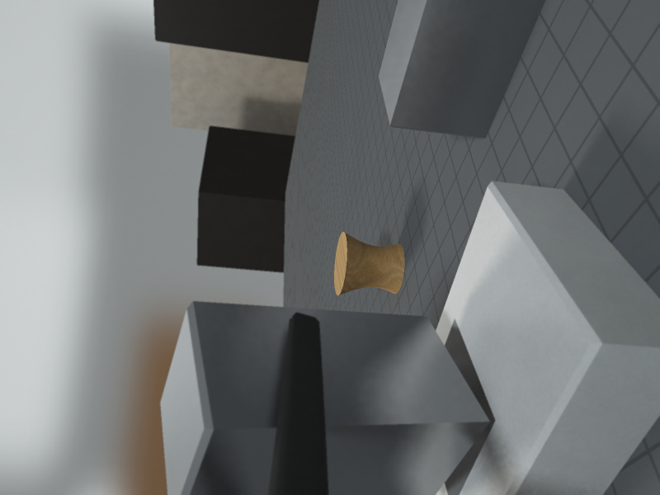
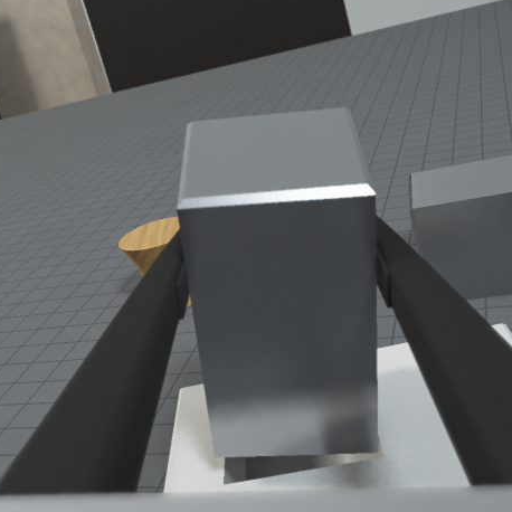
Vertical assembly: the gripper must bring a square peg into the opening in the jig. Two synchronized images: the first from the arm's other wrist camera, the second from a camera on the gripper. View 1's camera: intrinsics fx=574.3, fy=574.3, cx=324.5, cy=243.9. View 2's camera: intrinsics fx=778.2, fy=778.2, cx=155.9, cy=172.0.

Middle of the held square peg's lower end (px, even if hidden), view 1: (430, 409)
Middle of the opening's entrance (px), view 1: (453, 410)
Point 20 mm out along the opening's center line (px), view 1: (375, 406)
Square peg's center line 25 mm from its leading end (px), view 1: (341, 410)
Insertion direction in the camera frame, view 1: [0.98, 0.09, 0.15]
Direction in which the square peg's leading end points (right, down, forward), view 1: [0.90, 0.11, 0.42]
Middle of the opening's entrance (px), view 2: (297, 422)
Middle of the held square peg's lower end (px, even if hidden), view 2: (290, 399)
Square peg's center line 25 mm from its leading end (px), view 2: (283, 310)
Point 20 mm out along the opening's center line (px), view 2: (274, 344)
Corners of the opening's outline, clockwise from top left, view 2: (227, 395), (361, 369), (383, 456), (223, 484)
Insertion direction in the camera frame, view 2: [0.29, 0.93, 0.25]
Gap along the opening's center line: 6 mm
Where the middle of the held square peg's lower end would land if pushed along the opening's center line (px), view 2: (297, 422)
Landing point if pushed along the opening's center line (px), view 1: (453, 410)
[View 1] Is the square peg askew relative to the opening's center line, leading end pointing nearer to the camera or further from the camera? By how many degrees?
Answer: 16 deg further
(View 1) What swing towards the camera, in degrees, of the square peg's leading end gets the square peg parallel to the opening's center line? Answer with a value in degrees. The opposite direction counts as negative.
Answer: +16
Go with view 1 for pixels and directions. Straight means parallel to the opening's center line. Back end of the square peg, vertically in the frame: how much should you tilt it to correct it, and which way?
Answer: 3°, up
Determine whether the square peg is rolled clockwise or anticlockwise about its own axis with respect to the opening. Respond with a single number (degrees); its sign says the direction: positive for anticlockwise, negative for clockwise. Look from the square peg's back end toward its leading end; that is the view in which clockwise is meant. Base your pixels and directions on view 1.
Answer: -1
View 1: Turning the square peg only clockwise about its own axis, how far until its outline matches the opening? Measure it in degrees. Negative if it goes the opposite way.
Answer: -1
